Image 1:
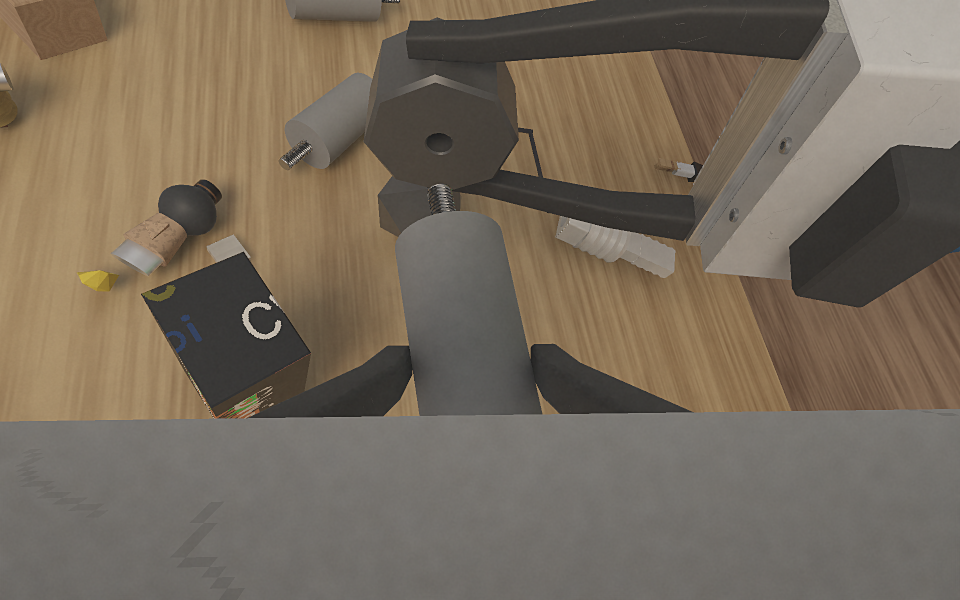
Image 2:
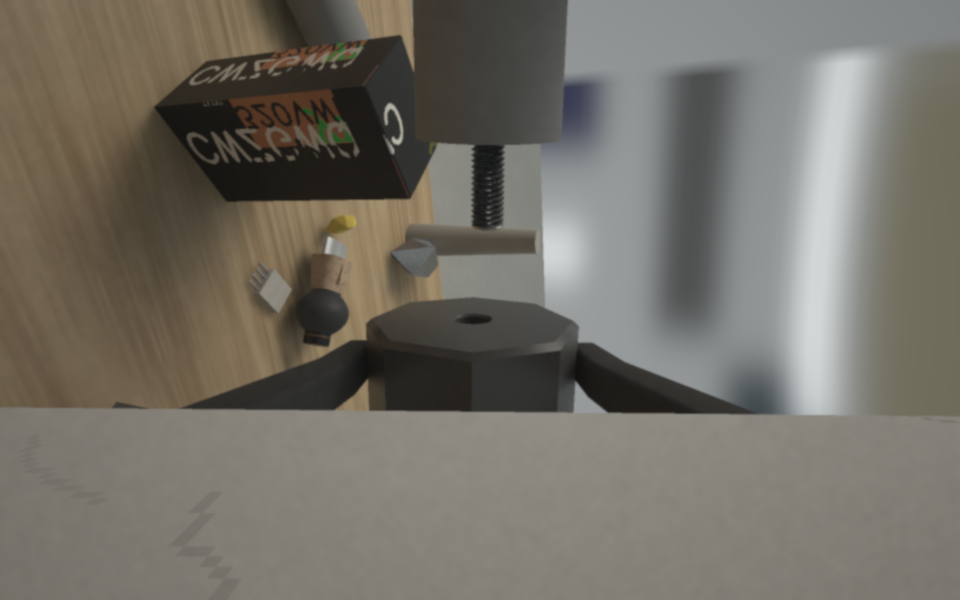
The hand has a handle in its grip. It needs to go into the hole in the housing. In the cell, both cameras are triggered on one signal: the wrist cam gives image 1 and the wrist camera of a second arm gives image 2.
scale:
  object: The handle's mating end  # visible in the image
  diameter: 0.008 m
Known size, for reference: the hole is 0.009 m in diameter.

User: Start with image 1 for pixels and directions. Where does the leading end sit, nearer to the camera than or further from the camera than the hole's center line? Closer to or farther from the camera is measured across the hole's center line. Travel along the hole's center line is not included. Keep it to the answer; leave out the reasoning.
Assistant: Nearer
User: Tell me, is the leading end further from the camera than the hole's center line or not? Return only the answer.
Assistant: No
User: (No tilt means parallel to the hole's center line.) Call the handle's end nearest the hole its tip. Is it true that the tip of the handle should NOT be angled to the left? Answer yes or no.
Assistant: yes
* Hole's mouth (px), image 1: (439, 144)
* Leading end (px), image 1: (439, 191)
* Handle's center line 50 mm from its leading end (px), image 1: (465, 334)
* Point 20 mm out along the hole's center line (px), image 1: (438, 190)
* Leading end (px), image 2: (487, 226)
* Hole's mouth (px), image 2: (472, 318)
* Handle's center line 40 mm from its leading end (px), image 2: (489, 39)
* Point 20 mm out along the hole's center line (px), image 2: (473, 239)
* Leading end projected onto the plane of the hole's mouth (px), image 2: (485, 319)
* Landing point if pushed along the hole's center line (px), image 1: (440, 137)
